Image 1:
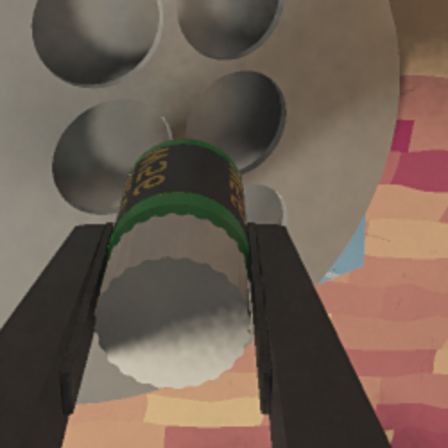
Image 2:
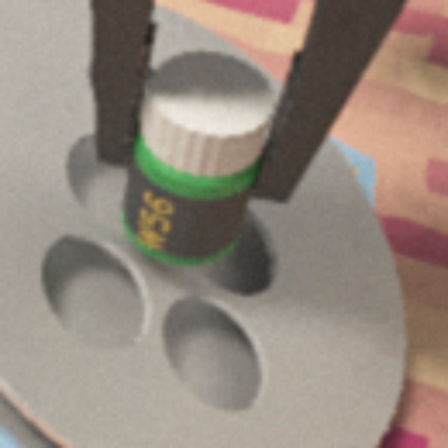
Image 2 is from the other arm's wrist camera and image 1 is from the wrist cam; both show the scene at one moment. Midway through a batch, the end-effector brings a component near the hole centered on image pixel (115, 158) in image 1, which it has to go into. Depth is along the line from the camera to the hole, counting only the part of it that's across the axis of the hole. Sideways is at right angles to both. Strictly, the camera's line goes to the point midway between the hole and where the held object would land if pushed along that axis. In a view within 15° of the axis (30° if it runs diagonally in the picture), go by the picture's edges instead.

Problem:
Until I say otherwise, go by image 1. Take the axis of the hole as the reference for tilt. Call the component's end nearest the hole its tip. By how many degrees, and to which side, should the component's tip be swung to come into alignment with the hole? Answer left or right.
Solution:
22 degrees, left
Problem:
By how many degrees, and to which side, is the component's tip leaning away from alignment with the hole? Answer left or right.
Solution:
22 degrees, right
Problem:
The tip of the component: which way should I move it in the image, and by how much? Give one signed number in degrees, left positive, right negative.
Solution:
22°
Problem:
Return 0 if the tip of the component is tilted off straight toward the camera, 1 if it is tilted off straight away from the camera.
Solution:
1
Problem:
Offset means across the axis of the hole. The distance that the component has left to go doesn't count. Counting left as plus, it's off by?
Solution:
-7.9 mm
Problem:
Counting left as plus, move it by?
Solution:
7.9 mm
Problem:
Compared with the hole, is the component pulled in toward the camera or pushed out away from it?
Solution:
Pushed out
